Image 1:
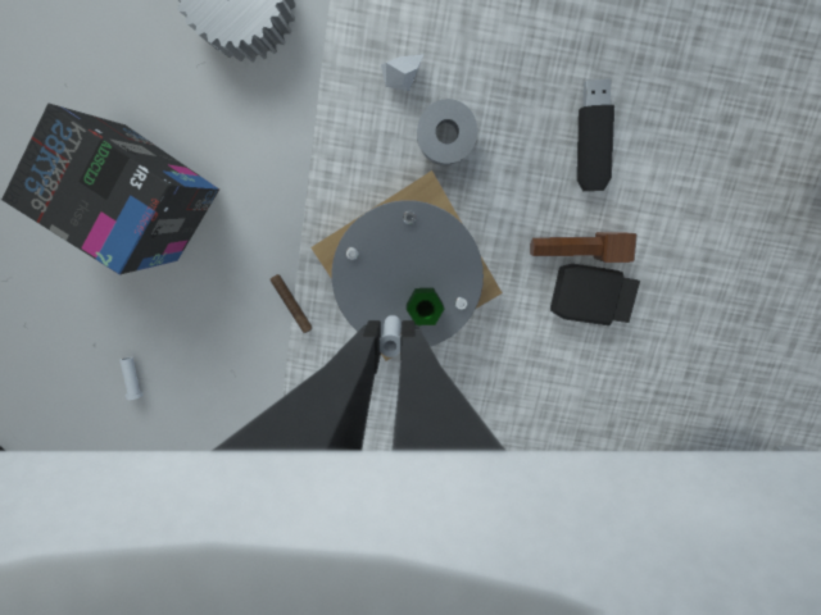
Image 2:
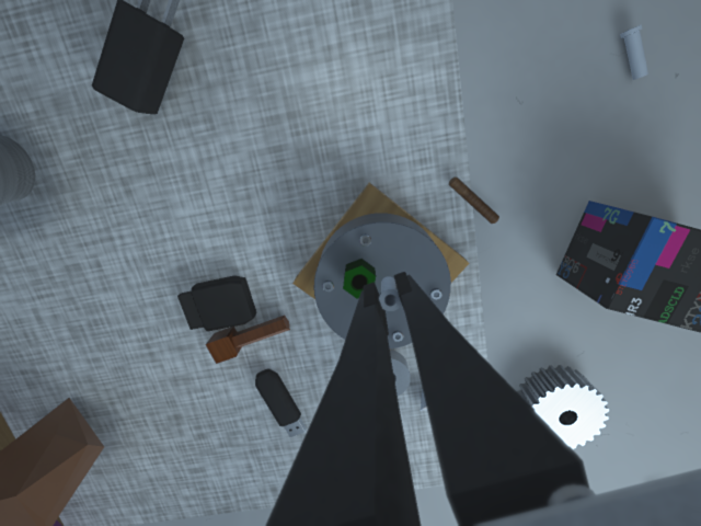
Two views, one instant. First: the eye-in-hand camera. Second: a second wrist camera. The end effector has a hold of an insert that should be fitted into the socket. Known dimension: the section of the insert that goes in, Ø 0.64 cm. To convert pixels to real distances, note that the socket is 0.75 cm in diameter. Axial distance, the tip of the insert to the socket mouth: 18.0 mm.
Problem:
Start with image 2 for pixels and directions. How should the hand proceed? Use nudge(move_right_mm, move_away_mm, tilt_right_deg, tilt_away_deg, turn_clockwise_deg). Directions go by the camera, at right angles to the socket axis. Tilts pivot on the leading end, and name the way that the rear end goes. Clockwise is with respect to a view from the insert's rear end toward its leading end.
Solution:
nudge(-13.2, 5.0, 2, 6, 0)
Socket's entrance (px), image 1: (425, 309)
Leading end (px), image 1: (392, 322)
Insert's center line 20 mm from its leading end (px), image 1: (390, 342)
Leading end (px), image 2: (388, 283)
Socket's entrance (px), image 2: (359, 282)
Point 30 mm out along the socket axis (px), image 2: (359, 308)
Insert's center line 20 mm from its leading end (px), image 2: (390, 297)
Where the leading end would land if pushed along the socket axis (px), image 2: (385, 270)
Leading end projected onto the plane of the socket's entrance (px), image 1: (394, 312)
